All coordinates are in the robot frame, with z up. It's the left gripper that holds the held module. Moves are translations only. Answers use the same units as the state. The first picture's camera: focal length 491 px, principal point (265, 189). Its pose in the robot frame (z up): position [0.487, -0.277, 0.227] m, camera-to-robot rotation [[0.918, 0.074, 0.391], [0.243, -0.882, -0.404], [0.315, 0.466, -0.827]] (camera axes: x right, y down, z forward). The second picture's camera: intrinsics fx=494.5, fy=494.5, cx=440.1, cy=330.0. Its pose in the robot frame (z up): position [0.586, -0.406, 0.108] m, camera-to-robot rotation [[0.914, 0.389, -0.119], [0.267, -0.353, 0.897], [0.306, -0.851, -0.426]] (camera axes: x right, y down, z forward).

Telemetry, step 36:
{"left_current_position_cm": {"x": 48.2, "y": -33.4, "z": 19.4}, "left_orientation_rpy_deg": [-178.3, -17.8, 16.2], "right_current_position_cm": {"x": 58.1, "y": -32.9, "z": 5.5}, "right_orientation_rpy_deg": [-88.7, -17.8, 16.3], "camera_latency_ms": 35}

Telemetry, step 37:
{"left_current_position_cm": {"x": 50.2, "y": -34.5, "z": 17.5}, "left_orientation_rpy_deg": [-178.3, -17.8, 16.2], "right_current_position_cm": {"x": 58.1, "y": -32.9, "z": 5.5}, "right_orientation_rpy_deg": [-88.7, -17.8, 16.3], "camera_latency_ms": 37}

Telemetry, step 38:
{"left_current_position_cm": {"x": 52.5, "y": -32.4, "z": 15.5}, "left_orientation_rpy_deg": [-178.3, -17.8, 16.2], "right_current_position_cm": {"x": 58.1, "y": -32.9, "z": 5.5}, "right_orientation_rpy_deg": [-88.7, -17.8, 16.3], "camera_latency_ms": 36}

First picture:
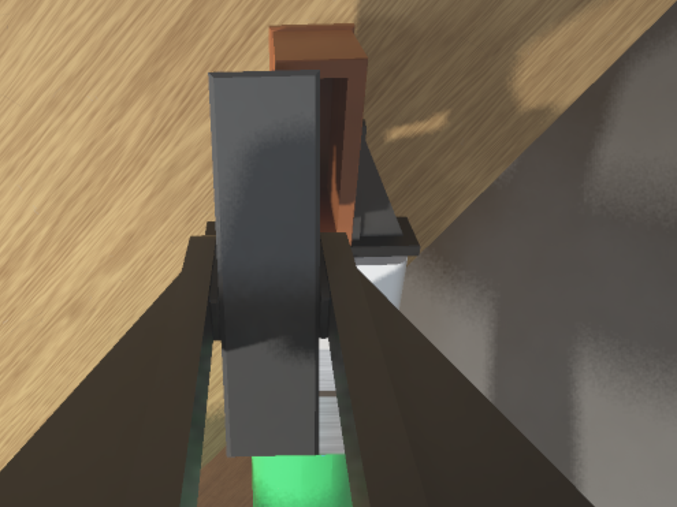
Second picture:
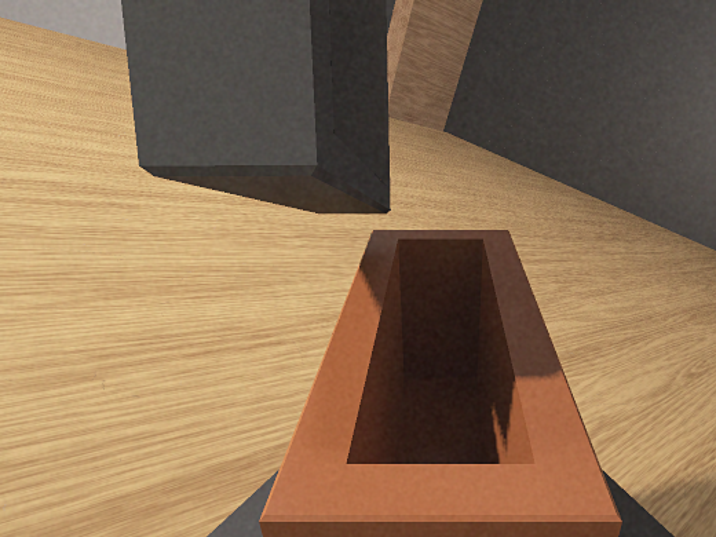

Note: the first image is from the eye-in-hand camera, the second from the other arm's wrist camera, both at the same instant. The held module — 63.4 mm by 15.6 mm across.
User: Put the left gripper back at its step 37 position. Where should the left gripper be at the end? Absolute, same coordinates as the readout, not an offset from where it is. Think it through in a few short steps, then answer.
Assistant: Now at {"x": 52.5, "y": -32.4, "z": 15.5}
Move by {"x": -2.3, "y": -2.1, "z": 2.0}
x: 52.5 - 2.3 = 50.2
y: -32.4 - 2.1 = -34.5
z: 15.5 + 2.0 = 17.5
Answer: {"x": 50.2, "y": -34.5, "z": 17.5}
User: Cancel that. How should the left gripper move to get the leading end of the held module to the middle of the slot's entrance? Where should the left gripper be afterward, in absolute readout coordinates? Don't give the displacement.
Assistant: {"x": 54.8, "y": -32.4, "z": 14.7}
